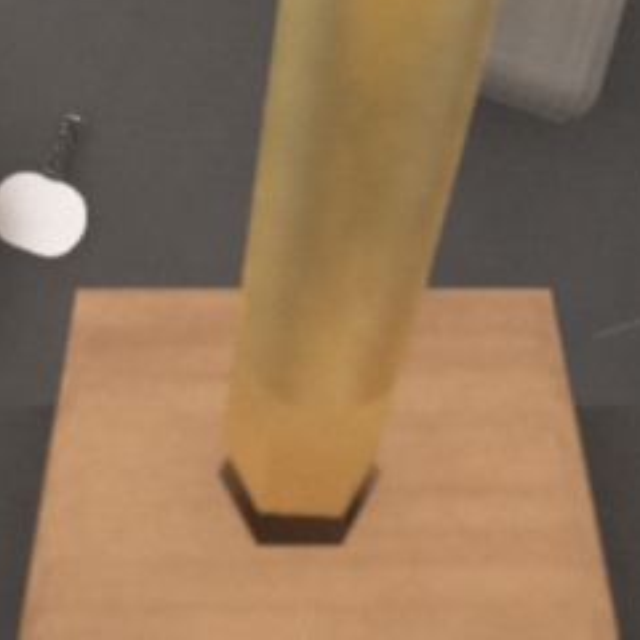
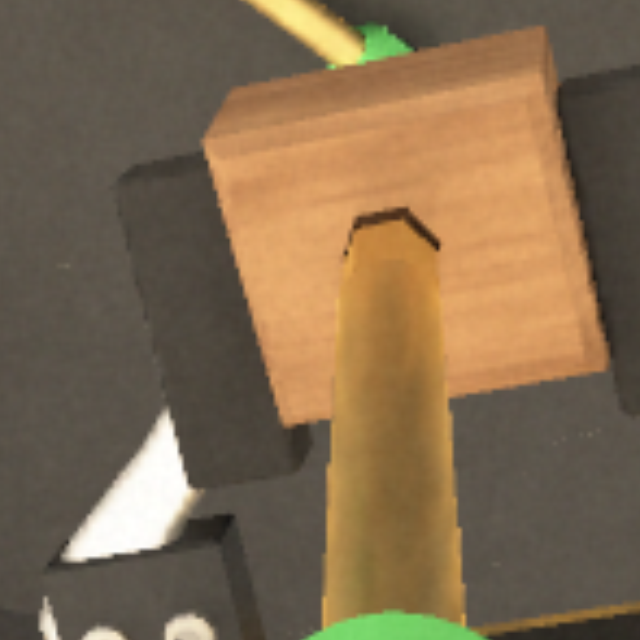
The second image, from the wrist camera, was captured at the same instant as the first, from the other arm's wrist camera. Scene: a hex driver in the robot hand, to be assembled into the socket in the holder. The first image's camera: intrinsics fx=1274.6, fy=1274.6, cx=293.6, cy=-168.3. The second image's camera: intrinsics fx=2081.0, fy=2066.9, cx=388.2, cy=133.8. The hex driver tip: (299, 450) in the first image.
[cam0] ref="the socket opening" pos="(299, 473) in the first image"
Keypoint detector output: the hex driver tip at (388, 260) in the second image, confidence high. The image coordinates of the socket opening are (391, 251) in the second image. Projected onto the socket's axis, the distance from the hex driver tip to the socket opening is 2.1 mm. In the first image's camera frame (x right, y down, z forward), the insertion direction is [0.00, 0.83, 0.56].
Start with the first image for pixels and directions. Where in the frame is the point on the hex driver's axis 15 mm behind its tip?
(335, 265)
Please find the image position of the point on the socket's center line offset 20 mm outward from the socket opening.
(300, 219)
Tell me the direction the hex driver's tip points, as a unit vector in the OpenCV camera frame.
[-0.11, 0.82, 0.56]
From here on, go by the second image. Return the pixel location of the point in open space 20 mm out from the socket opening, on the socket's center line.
(364, 352)
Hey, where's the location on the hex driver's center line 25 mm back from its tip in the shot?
(390, 387)
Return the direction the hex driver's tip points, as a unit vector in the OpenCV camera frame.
[0.00, -0.30, 0.95]
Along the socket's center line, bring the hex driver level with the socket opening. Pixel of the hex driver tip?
(391, 251)
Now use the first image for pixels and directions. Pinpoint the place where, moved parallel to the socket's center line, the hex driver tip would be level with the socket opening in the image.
(299, 472)
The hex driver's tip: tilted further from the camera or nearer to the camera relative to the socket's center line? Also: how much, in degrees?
0°
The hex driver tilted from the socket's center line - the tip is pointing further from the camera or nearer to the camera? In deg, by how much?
0°
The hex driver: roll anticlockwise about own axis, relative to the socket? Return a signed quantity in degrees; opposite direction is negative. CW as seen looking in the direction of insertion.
0
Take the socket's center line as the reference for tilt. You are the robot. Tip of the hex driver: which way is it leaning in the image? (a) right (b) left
b
